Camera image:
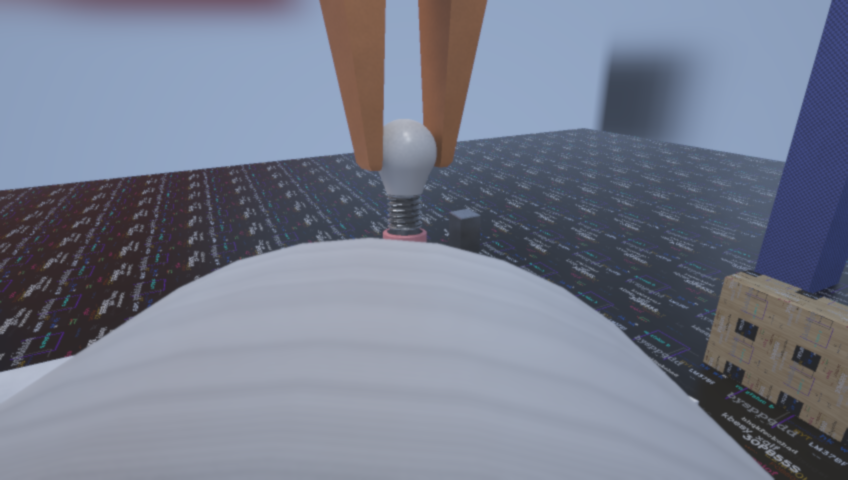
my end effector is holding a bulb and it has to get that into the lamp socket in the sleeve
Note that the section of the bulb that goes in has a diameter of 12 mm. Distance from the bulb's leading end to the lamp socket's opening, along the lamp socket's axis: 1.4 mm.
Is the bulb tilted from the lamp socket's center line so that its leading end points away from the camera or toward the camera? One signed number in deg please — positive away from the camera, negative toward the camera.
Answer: 0
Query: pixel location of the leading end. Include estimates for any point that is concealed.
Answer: [404, 227]
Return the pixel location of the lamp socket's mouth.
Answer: [404, 231]
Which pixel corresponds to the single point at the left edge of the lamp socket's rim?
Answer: [386, 231]
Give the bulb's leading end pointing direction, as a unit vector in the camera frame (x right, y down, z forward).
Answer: [0.00, 0.96, 0.26]
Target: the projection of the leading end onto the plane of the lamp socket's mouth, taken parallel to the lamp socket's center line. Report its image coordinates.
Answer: [404, 231]
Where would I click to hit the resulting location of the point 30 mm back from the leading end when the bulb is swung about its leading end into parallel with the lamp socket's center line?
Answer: [404, 138]
